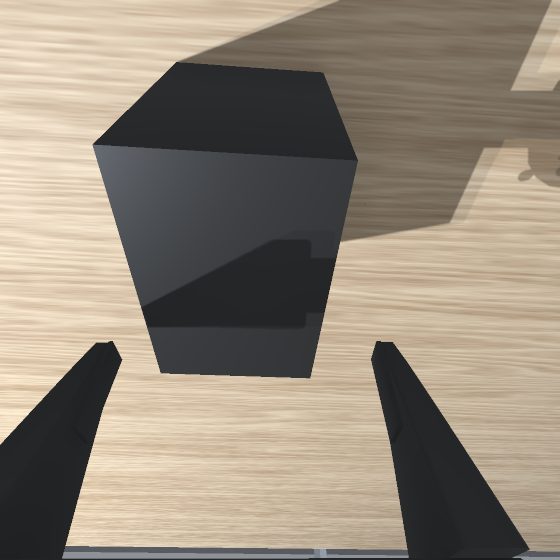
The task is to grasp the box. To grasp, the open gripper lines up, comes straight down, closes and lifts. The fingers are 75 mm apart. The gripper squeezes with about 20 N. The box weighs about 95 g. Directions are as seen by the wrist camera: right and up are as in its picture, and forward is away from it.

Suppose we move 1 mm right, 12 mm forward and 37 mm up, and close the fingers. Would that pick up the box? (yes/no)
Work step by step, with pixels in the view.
Open fingertips: [137, 230] and [365, 230]
Their height above the table: 57 mm
Way in: clear.
The fingers overlap it by 24 mm from their tips.
Width at the pads: 55 mm
Once gripped, the pads press on it head-on.
Weight: about 95 g
Center of mass: [243, 220], 7 mm horizontally from the middle of where it's gripped
The pads can hold that.
Answer: yes
